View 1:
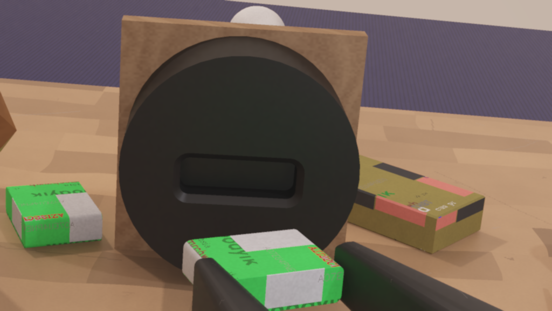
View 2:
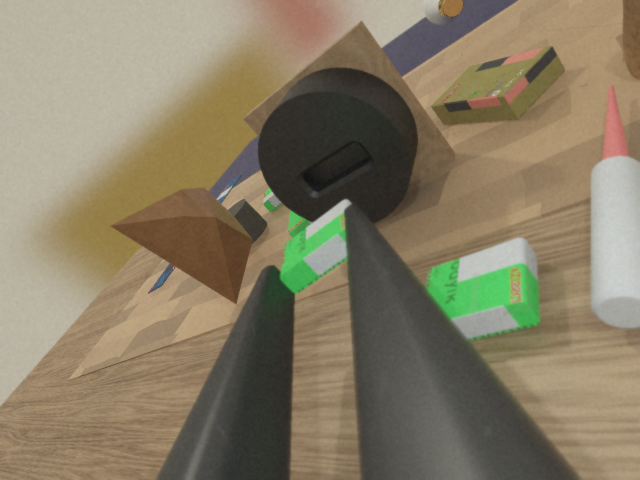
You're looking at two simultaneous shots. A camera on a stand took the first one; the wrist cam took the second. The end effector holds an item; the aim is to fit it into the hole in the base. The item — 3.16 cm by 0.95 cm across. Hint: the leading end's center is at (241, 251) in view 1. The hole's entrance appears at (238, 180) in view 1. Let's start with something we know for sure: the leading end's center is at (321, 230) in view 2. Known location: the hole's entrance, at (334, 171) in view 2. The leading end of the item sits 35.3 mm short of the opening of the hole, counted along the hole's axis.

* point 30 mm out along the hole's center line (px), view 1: (242, 222)
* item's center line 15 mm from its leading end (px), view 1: (266, 276)
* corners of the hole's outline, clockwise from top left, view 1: (181, 159), (298, 165), (295, 201), (179, 195)
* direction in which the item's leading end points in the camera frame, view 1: [-0.42, -0.30, 0.86]
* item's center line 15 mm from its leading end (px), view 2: (322, 248)
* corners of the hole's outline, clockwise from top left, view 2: (299, 178), (355, 143), (371, 163), (314, 195)
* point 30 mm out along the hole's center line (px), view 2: (315, 211)
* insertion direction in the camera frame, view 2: [0.27, -0.64, 0.72]
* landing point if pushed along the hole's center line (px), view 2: (342, 180)
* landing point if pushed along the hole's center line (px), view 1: (237, 200)
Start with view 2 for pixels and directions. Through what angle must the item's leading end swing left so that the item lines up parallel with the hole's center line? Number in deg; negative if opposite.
-9.5
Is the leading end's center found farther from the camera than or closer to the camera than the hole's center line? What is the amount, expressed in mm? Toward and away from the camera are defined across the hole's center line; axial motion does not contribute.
2.8 mm farther
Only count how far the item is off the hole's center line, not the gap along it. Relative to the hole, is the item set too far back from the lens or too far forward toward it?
Too far back from the lens, 2.8 mm.
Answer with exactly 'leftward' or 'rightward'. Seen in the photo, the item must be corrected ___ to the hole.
leftward
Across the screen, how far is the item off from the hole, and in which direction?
5.2 mm to the right
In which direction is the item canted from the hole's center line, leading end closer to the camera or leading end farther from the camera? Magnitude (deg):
19.1 deg farther
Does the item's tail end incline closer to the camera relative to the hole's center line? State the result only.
yes
